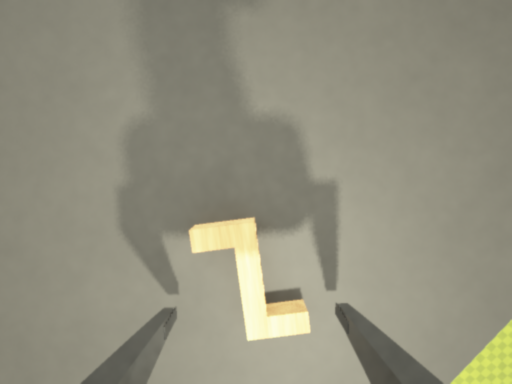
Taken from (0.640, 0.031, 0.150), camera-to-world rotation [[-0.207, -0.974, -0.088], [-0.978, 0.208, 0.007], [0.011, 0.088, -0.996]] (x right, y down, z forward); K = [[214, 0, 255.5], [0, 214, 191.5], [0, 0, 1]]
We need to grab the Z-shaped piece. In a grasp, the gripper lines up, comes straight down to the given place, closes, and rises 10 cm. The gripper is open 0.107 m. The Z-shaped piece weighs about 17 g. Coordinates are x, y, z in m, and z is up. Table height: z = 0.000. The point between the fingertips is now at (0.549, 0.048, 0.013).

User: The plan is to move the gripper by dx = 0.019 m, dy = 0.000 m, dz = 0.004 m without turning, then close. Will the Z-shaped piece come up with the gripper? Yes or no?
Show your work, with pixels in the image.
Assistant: Open fingertips: (167, 288) and (332, 284)
Their height above the table: 0.017 m
Way in: clear.
Between the pads: nothing. They close 0.003 m short of it.
Answer: No

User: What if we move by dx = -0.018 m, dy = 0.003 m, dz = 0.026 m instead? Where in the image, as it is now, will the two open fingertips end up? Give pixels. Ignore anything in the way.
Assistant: (162, 374) and (353, 368)

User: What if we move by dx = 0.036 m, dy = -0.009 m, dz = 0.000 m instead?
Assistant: (177, 258) and (339, 254)
